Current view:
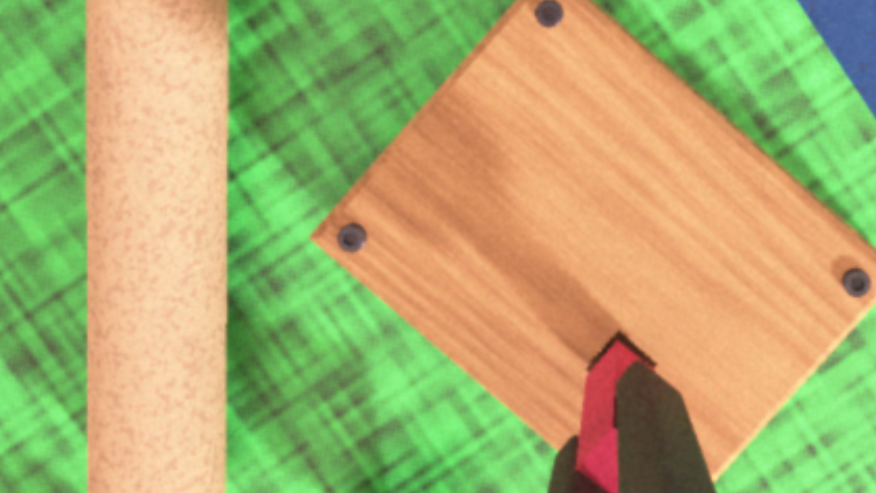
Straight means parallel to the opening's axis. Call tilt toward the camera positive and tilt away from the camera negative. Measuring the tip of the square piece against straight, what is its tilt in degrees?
+5°
